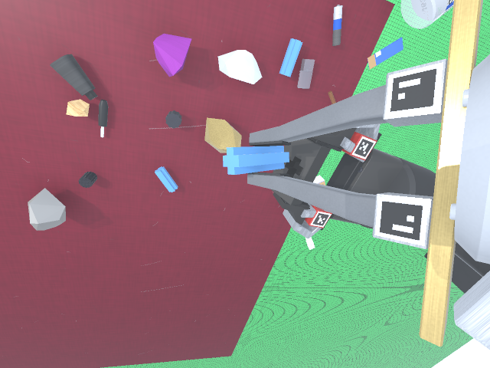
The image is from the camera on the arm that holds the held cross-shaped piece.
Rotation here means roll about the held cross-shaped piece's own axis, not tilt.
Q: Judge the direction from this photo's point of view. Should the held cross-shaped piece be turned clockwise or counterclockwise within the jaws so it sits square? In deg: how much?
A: 0.3° counterclockwise
